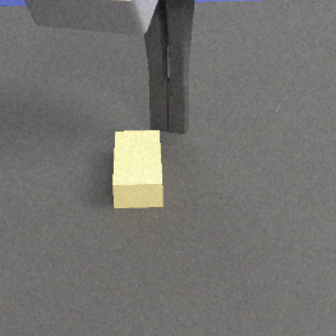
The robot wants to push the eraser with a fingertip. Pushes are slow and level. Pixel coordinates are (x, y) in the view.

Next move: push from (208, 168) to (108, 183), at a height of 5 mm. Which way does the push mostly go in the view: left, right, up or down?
left

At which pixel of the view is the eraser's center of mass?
(137, 167)

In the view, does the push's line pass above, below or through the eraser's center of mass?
Below it

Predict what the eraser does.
It slides, and turns clockwise by about 55° (seen from above).
